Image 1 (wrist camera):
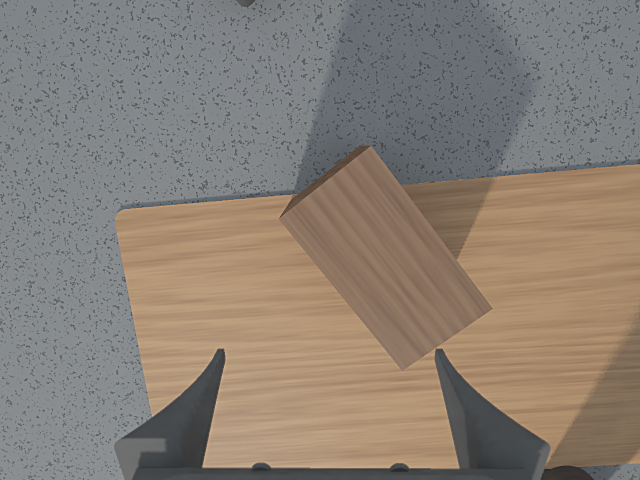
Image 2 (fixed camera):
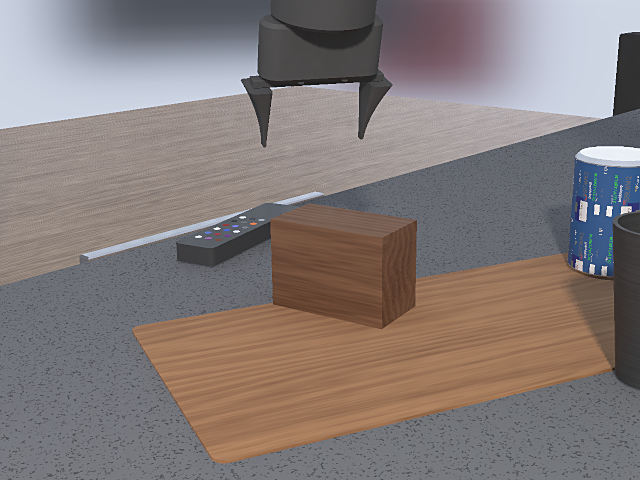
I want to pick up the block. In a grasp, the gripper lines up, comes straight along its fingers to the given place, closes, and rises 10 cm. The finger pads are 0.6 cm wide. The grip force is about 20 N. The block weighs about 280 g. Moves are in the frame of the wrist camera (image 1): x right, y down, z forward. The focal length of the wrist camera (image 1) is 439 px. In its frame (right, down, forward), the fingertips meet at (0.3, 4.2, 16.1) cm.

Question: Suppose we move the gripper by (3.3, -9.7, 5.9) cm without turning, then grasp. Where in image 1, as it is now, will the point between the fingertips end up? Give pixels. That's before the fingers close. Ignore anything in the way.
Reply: (392, 130)

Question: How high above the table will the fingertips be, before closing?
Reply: 6.6 cm

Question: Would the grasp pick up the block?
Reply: No
